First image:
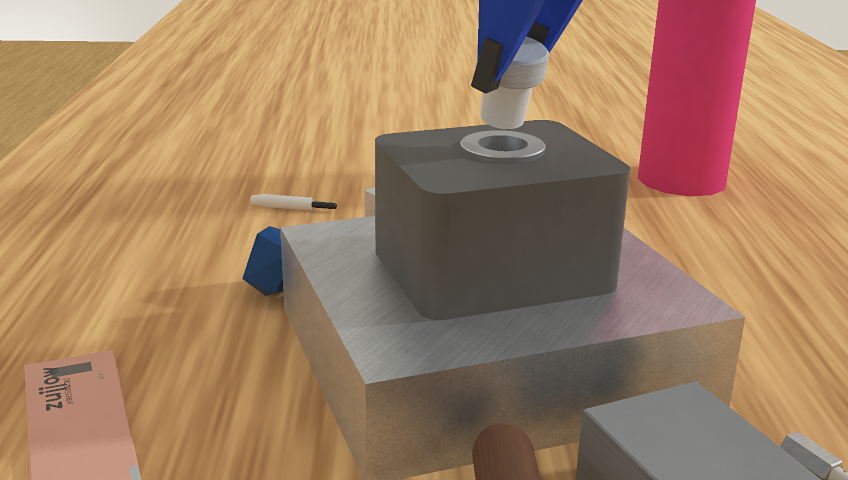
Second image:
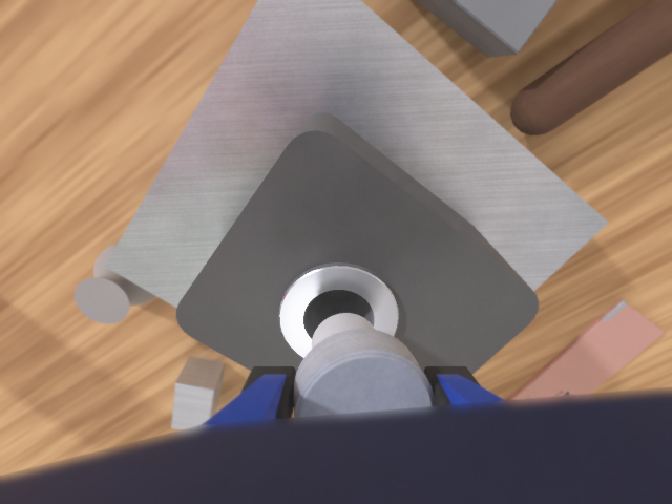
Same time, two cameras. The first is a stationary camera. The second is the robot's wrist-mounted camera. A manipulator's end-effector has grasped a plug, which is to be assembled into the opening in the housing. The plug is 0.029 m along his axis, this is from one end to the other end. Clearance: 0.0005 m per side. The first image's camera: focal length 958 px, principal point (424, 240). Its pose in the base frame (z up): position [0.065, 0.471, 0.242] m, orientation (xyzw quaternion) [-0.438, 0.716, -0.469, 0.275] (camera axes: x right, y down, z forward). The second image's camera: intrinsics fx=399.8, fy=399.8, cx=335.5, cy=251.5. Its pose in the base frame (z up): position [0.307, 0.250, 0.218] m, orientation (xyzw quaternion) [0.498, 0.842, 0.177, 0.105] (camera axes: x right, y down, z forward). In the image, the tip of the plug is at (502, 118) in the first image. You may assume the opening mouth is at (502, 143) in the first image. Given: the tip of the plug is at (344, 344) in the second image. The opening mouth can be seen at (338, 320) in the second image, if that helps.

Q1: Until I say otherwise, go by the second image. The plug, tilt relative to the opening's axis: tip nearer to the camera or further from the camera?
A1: further

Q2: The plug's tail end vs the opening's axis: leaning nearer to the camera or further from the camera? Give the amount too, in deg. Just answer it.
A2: 10 degrees nearer

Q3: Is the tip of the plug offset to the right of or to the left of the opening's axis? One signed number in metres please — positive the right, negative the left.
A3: 0.0014

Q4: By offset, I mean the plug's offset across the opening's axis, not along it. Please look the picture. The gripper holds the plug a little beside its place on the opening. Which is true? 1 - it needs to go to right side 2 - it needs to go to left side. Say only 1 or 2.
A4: 2

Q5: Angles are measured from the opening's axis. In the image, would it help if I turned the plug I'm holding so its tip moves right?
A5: Yes

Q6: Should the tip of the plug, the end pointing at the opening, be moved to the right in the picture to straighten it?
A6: Yes

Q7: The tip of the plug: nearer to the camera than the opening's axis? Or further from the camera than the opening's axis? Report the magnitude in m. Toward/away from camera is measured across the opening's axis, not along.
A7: 0.0002 m further
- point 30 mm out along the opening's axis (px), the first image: (506, 65)
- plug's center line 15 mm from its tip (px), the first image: (508, 82)
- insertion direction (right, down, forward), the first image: [-0.02, 0.91, 0.41]
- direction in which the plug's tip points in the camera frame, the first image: [-0.11, 0.81, 0.58]
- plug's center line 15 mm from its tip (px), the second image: (354, 376)
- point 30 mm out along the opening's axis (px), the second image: (339, 404)
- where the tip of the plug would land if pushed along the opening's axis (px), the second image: (344, 321)
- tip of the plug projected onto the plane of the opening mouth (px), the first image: (500, 144)
